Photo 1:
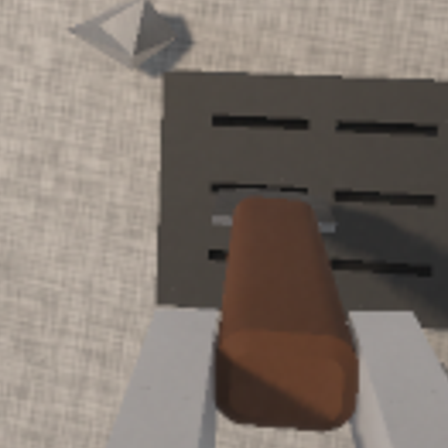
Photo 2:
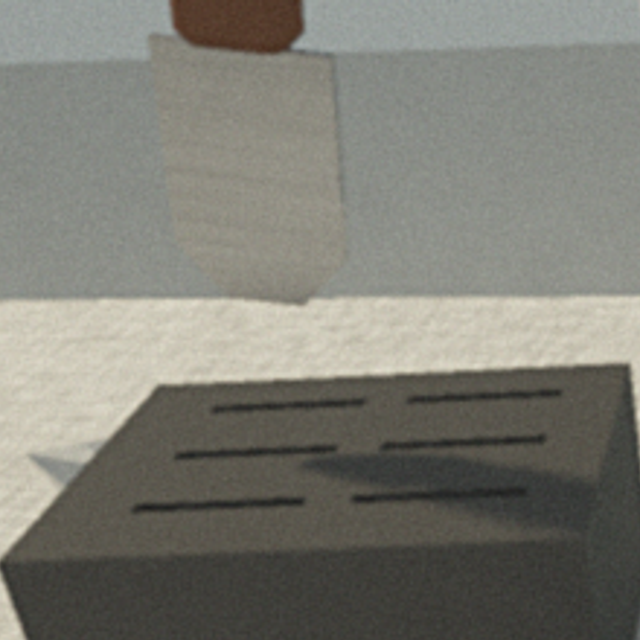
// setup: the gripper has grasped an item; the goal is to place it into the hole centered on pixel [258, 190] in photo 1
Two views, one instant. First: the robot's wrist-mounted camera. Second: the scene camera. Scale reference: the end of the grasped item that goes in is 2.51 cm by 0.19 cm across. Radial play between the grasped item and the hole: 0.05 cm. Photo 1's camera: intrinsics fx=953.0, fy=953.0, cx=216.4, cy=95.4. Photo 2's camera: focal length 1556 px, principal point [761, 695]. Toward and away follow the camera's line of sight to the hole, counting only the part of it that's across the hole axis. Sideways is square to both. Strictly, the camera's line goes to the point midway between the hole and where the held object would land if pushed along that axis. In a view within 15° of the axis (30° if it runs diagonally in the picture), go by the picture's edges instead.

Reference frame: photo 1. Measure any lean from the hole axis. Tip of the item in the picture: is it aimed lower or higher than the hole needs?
higher

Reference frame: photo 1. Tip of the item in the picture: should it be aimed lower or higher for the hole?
lower

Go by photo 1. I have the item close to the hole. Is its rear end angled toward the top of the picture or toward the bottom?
Bottom

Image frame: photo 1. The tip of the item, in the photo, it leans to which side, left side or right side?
left

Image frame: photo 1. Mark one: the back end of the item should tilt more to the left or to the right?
left

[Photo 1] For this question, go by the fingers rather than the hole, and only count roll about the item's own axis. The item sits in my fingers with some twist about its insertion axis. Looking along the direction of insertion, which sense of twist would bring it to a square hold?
Counterclockwise

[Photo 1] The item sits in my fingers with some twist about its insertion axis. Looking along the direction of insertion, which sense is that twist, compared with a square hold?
Clockwise

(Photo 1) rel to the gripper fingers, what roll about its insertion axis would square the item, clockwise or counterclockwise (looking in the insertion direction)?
counterclockwise

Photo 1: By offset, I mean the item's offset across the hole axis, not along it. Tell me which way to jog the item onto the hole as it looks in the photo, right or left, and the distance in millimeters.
Left, 7 millimeters

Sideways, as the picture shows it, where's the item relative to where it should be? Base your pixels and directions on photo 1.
Too far right

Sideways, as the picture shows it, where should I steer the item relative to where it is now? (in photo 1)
Further left

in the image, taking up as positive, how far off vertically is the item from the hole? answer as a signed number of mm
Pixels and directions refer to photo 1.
+3 mm

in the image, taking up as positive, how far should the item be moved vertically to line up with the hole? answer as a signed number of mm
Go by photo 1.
-3 mm

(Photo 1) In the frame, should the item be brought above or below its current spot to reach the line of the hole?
Below
